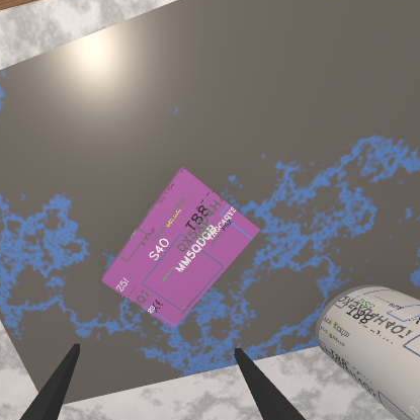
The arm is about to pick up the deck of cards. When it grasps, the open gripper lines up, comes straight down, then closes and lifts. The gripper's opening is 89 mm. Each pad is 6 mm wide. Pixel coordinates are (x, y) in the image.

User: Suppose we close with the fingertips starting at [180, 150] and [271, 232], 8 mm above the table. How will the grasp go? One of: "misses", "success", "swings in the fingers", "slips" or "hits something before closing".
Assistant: misses
